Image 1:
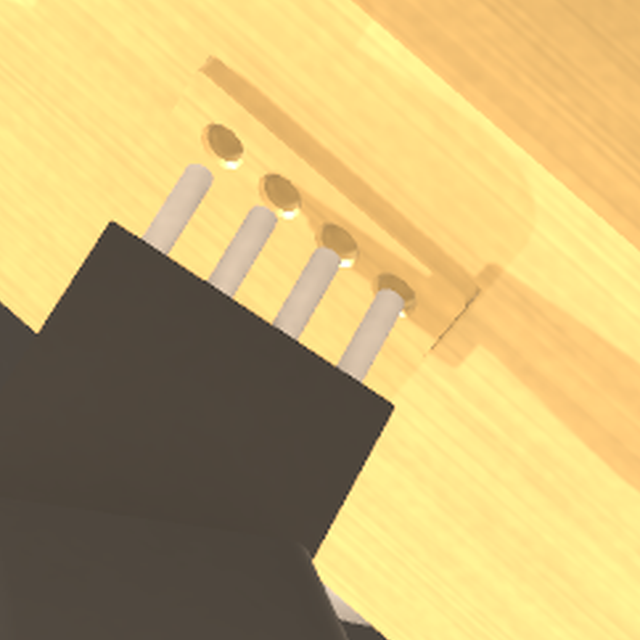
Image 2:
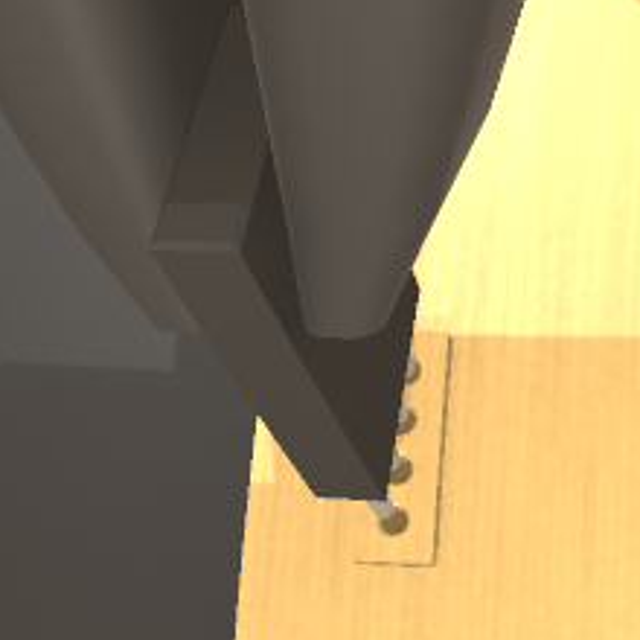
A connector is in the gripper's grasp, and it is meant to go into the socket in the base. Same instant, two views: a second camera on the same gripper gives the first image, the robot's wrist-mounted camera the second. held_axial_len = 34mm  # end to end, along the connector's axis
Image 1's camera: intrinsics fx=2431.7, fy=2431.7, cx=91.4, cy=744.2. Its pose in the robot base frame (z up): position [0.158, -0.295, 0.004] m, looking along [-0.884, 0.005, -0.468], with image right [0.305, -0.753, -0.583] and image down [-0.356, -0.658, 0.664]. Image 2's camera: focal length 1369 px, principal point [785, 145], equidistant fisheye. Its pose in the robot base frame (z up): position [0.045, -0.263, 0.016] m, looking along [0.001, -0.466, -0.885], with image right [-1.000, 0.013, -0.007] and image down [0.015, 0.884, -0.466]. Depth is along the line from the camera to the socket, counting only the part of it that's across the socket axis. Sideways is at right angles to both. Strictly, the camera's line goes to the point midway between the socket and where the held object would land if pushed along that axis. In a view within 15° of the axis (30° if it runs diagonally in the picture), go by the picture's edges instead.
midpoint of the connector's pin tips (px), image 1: [295, 237]
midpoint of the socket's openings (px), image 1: [308, 220]
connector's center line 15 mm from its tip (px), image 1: [155, 474]
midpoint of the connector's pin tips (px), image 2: [394, 437]
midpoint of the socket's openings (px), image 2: [398, 443]
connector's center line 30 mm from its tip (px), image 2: [253, 161]
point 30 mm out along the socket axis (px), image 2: [235, 271]
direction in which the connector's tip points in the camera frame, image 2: [0.00, 0.62, 0.79]
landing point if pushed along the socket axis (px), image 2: [399, 442]
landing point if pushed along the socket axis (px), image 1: [309, 222]

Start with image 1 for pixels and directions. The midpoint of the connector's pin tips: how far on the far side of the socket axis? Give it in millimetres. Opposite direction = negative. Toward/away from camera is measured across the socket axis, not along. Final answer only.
0.0

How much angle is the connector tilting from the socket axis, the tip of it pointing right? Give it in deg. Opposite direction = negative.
-10

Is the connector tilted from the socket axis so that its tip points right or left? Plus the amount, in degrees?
left, 10°

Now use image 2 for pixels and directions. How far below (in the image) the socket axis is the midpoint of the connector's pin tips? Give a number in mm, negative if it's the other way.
-0.1
